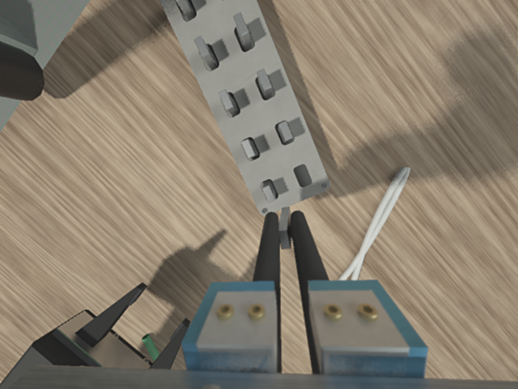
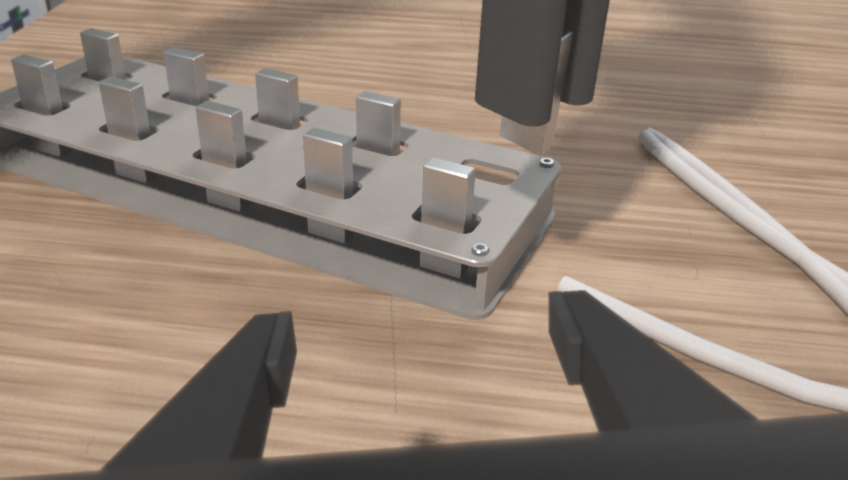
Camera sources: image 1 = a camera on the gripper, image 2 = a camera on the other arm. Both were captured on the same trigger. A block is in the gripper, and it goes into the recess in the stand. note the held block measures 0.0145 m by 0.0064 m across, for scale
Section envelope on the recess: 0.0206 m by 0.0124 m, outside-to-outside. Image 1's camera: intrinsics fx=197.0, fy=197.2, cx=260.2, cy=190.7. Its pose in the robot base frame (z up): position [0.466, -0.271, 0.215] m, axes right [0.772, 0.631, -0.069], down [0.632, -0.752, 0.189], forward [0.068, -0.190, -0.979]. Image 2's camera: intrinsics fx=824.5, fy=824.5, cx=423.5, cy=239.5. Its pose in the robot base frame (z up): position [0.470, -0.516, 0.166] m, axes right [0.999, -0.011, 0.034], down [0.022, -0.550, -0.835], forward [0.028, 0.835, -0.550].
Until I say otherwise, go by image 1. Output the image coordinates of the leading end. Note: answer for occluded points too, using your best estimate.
(287, 214)
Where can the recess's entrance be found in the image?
(302, 175)
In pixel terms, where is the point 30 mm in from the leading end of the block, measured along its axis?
(284, 234)
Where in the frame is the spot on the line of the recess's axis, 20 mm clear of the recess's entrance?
(306, 178)
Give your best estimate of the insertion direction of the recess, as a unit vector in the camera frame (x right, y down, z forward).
[0.07, -0.19, 0.98]
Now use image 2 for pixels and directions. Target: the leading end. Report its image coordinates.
(525, 142)
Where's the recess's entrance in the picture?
(487, 171)
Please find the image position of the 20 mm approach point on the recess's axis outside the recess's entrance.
(491, 117)
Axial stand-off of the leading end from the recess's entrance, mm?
27 mm
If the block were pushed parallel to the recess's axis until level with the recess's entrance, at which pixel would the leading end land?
(516, 222)
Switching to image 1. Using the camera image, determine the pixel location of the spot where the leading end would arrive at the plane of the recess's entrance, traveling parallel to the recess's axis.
(285, 206)
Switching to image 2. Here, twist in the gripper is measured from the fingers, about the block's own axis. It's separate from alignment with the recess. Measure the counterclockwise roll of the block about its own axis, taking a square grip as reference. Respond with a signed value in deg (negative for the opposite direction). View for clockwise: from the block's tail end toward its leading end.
7
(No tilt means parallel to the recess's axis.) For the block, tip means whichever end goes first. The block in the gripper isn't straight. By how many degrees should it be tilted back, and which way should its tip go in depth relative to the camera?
10°, tip toward the camera
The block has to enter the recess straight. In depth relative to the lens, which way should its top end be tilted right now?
Away from the lens
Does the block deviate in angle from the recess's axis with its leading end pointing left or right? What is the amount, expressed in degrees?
Left, 2 degrees
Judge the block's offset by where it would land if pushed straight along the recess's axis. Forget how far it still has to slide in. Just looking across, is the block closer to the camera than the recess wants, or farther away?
closer
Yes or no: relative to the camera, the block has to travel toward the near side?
No
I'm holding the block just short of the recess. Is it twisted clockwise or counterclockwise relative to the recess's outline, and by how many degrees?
Clockwise, 13 degrees.
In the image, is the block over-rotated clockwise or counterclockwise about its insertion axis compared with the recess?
clockwise
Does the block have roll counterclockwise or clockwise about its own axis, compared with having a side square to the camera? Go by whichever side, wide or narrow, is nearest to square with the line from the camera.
Clockwise
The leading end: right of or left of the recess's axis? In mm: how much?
Right, 11 mm
